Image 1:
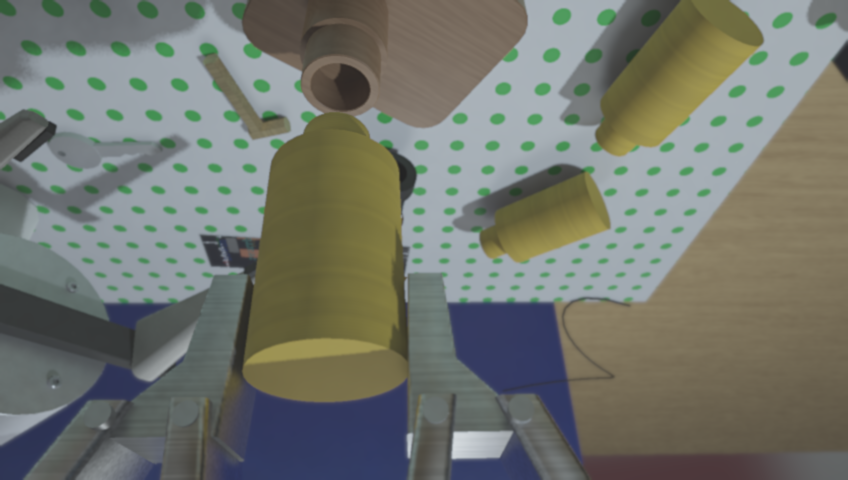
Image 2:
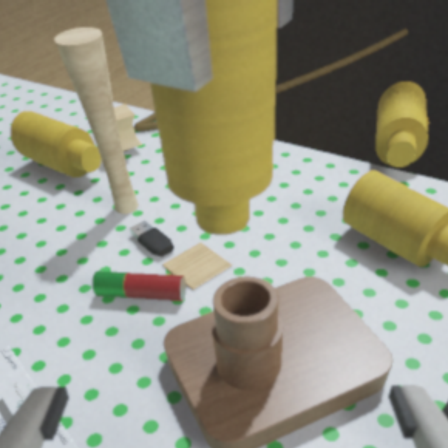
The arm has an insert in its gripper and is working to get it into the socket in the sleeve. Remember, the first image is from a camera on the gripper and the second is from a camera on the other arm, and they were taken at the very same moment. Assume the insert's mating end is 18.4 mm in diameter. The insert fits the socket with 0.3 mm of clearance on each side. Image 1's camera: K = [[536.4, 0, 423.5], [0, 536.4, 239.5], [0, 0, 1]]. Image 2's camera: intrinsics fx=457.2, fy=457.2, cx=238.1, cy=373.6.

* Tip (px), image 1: (337, 136)
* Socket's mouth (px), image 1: (340, 88)
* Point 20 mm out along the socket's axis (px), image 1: (335, 132)
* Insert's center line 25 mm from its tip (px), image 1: (334, 206)
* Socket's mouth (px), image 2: (245, 297)
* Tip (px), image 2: (223, 220)
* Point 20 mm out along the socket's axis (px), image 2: (242, 256)
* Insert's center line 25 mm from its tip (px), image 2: (217, 144)
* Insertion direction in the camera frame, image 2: [0.06, 0.59, 0.80]
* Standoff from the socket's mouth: 30.3 mm
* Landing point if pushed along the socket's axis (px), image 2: (229, 287)
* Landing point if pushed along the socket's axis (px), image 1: (344, 66)
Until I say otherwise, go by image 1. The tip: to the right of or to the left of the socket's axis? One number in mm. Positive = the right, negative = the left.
0.5
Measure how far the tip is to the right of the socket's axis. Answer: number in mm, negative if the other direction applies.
0.5
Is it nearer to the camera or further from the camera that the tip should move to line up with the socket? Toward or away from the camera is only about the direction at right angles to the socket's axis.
Further
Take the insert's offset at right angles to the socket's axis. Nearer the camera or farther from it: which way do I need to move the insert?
Farther from it.
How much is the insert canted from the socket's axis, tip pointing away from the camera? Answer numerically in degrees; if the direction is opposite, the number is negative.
1.1
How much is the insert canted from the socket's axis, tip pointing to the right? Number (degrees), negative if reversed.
-2.7
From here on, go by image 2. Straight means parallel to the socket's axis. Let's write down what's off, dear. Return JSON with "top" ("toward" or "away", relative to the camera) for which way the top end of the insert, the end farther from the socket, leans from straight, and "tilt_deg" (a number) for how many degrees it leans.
{"top": "away", "tilt_deg": 2.7}
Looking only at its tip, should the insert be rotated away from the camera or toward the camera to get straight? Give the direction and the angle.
Away from the camera, 2.7°
